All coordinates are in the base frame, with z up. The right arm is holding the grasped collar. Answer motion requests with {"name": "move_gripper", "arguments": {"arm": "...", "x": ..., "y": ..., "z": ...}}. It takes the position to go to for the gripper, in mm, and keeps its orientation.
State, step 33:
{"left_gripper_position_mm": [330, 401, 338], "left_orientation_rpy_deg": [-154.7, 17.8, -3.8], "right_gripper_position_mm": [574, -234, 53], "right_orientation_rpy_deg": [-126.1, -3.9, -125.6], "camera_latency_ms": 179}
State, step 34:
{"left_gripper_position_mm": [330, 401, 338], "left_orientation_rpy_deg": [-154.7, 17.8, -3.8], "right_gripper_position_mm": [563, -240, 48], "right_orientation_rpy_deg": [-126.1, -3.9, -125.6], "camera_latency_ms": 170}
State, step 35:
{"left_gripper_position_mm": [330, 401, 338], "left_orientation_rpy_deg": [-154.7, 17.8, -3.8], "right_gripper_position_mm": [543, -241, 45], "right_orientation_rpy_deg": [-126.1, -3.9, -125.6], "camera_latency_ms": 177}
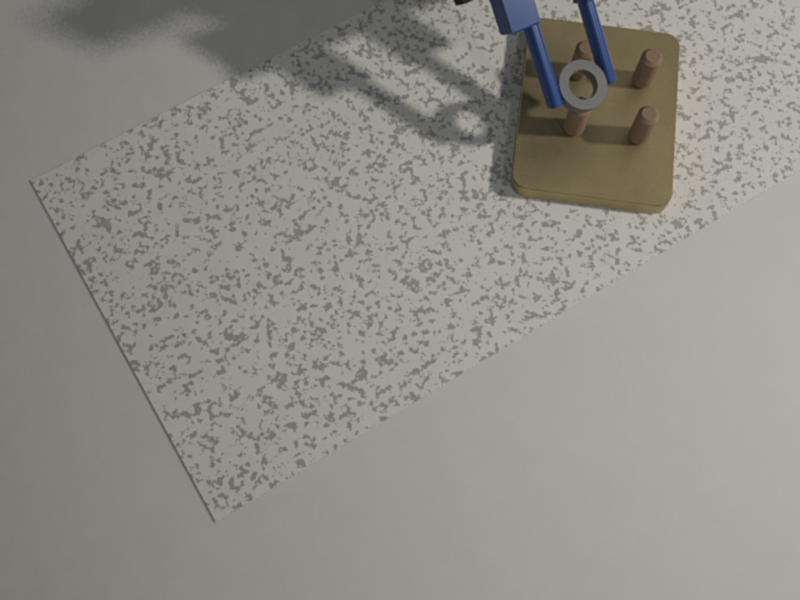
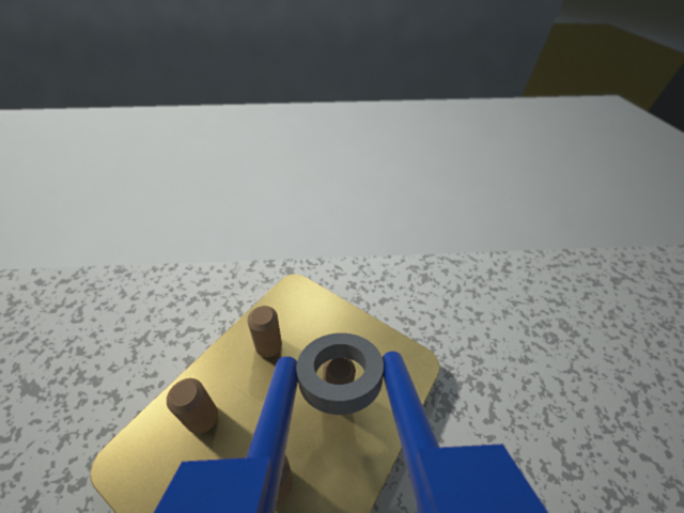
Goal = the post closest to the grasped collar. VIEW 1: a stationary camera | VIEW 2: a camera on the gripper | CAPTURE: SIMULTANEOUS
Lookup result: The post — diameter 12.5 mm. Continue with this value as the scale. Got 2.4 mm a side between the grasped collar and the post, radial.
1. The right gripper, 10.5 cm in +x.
{"name": "move_gripper", "arguments": {"arm": "right", "x": 648, "y": -241, "z": 45}}
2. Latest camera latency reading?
177 ms
